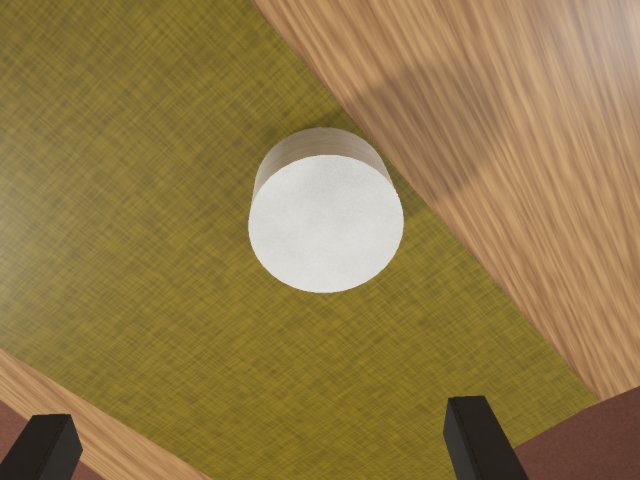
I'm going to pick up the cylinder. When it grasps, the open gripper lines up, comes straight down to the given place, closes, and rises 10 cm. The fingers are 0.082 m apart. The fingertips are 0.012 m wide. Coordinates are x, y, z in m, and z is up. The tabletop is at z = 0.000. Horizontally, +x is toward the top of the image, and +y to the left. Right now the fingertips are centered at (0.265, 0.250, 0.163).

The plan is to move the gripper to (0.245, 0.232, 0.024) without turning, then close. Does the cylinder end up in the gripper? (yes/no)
yes
